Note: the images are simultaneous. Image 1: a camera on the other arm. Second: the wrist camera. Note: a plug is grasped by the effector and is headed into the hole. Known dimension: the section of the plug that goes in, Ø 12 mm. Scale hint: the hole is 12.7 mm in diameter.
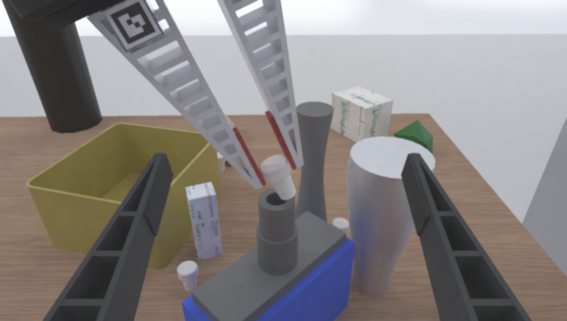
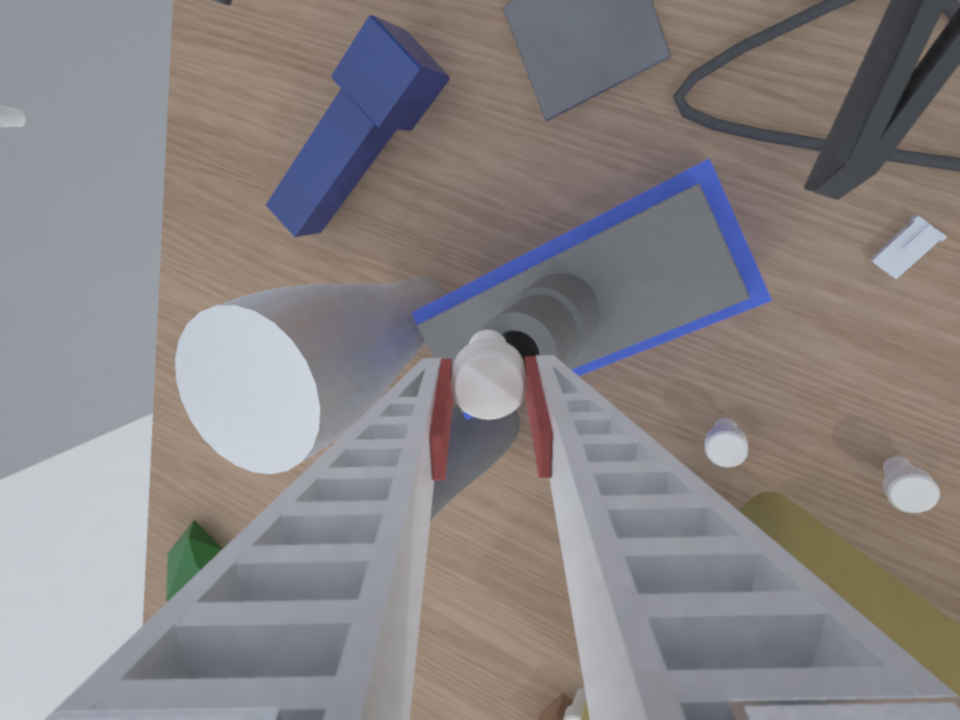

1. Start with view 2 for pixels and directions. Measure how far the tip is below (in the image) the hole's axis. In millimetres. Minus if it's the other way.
-1.9
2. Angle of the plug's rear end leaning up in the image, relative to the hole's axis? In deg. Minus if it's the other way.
-4
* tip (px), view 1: (288,194)
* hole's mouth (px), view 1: (276,198)
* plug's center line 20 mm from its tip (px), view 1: (275,167)
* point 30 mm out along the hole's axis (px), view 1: (275,154)
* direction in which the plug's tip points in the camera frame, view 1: [0.36, 0.78, 0.51]
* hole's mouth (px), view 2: (515,354)
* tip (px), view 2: (487,347)
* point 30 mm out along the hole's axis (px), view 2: (472,394)
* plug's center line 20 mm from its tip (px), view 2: (488,380)
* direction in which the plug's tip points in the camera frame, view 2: [0.00, -0.38, 0.92]
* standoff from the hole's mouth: 3.3 mm
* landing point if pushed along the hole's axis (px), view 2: (492,344)
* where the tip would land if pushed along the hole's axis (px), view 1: (288,198)
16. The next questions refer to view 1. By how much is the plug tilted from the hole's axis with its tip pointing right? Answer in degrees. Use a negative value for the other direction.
21
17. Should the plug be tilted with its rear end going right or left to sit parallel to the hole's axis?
right
